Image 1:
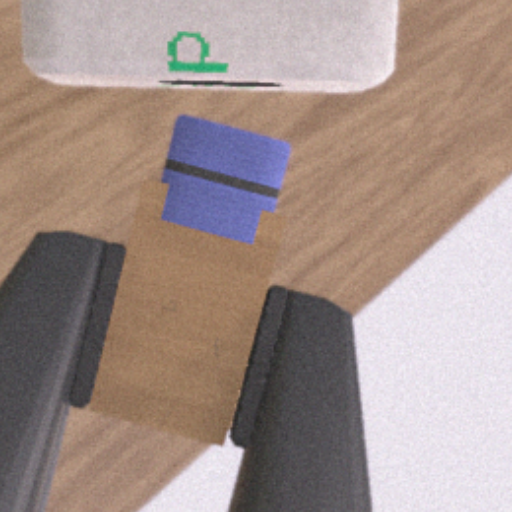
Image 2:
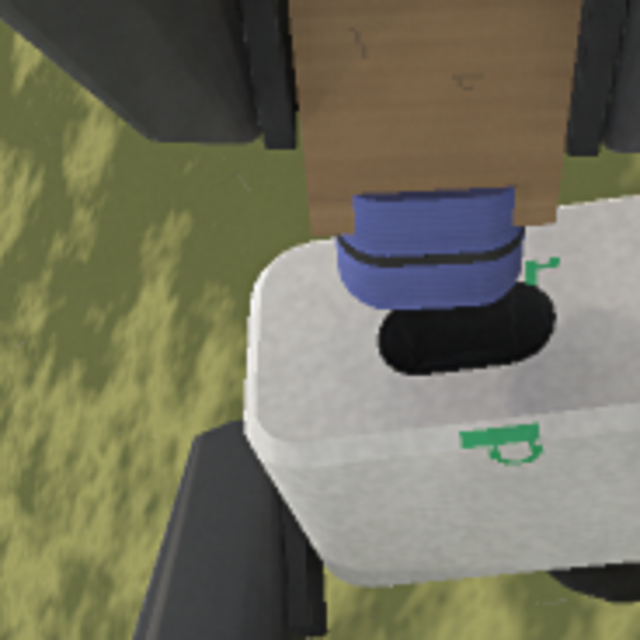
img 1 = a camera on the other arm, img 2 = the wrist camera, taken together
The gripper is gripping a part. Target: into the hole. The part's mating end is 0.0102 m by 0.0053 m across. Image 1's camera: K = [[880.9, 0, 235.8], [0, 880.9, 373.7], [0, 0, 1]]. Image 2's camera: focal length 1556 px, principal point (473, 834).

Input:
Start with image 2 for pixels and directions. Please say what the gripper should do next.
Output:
Swing the part's rear end 13° left and 5° farther from the camera, pivoting on its tip. Turn it 5° clockwise, as seen from its rear end. Shift the part 0.8 mm right and 1.8 mm closer to the camera. Then guide it straight in.
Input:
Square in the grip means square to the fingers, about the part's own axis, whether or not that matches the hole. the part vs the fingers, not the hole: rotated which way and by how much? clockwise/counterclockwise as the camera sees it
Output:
counterclockwise, 5°
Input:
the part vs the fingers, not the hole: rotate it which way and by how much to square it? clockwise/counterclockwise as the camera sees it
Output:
clockwise, 5°
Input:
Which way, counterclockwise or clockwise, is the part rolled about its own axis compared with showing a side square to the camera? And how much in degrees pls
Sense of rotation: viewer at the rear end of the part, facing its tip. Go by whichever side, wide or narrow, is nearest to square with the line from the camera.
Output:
5° counterclockwise
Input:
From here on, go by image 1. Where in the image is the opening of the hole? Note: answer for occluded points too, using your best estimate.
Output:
(221, 83)
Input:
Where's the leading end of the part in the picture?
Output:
(234, 129)
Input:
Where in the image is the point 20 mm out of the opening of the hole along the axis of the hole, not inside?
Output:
(216, 320)
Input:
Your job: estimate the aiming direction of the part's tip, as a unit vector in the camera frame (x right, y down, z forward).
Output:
[0.26, -0.94, -0.21]
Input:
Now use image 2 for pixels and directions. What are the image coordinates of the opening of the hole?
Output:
(465, 328)
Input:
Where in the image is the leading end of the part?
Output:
(430, 269)
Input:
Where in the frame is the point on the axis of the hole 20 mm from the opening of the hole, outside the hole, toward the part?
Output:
(373, 58)
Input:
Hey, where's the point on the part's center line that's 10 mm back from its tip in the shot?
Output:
(431, 139)
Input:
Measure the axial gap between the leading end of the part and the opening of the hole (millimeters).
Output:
3.6
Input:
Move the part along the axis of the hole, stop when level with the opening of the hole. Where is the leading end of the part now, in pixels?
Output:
(444, 309)
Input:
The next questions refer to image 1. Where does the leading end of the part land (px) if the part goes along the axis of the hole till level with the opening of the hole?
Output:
(235, 85)
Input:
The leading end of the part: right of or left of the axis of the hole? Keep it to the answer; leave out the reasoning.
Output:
right
